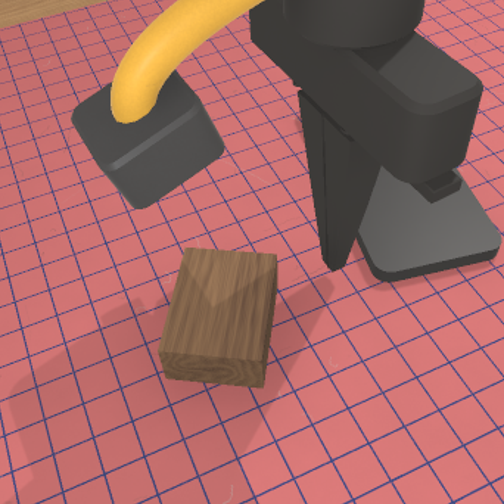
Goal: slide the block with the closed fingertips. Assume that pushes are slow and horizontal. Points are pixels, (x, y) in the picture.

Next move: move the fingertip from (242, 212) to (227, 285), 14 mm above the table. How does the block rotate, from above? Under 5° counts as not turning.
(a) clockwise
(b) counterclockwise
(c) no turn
c
